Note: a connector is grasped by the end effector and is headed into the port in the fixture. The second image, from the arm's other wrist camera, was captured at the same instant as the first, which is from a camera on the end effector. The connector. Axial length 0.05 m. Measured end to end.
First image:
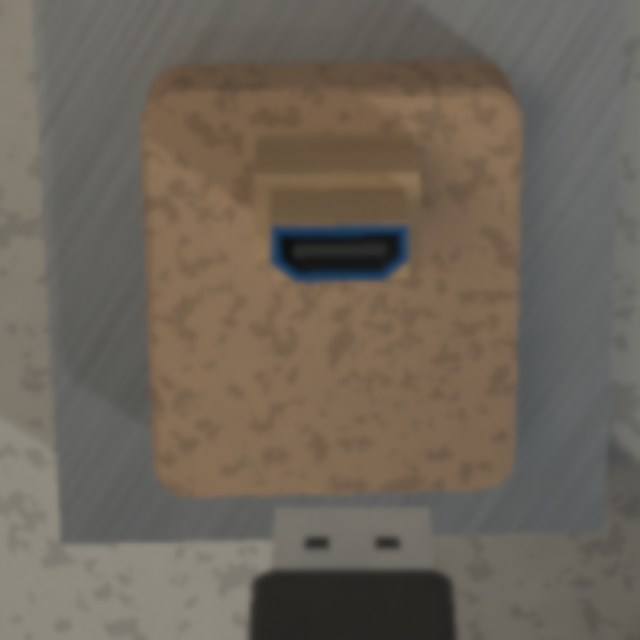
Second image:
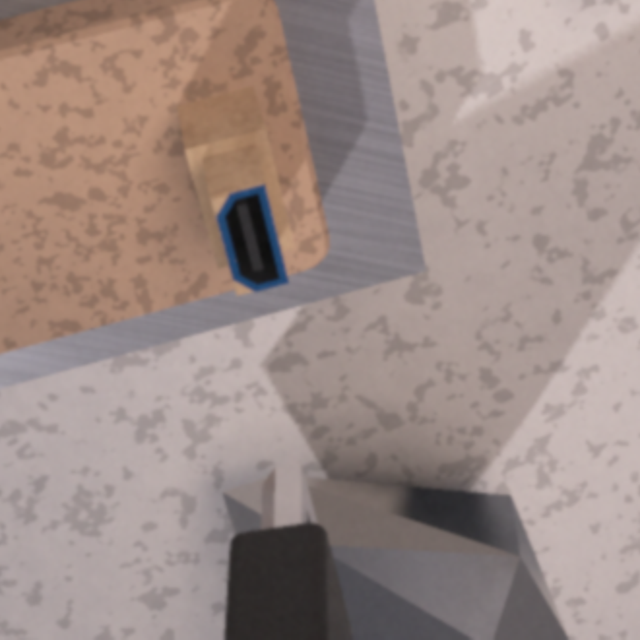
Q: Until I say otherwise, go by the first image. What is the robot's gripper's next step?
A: Swing the connector's tail end 2° to the right and 10° toward the viewer, pivoting on its tip. Shift the connector 2 mm toward the viewer. Then slide it straight in.

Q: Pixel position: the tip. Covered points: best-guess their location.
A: (352, 523)

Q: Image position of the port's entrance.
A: (339, 253)

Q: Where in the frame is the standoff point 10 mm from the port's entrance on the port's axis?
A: (341, 295)

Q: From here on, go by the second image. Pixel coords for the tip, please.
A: (293, 514)

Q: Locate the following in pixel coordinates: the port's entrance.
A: (251, 241)

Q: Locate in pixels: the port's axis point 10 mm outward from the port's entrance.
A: (261, 287)

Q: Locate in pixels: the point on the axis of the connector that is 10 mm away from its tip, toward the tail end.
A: (292, 595)

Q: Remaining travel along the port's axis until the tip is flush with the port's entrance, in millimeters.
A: 47 mm

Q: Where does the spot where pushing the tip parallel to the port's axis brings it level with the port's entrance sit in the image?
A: (235, 245)

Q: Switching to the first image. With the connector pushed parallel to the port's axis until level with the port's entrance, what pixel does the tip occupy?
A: (339, 270)

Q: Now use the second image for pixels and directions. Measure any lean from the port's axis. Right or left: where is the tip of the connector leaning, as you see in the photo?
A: right

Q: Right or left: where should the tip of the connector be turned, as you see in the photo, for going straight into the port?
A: left
